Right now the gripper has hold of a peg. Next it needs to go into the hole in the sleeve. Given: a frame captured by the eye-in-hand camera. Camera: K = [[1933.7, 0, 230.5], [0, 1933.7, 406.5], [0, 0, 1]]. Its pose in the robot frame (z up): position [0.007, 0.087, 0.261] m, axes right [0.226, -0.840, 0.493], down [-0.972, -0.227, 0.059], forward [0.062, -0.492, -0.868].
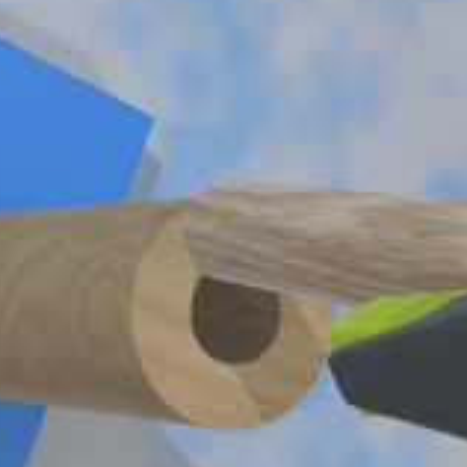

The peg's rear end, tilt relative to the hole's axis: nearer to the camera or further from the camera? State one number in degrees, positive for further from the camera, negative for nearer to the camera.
-8
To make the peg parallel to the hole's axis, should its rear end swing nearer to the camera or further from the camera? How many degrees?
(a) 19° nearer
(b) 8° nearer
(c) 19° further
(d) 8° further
d
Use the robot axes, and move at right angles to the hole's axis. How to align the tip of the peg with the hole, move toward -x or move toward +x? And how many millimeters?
-x, 6.5 mm
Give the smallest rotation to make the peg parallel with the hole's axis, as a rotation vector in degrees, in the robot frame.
[7, 6, 0]
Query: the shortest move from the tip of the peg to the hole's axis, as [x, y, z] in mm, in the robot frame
[-6.5, -7.4, 0.0]
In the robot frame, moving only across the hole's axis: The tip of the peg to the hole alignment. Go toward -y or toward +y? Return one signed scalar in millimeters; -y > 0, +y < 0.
7.4
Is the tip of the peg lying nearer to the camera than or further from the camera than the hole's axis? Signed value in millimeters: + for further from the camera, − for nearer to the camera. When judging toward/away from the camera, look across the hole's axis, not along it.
-5.4
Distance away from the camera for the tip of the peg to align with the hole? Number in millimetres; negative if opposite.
5.4
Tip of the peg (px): (230, 230)
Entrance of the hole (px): (236, 313)
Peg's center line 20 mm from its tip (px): (312, 242)
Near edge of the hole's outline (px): (190, 313)
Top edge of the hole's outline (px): (236, 260)
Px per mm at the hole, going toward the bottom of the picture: 9.7
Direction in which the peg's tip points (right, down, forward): [-0.36, -0.14, 0.92]
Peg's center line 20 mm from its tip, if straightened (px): (341, 226)
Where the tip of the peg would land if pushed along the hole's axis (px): (189, 232)
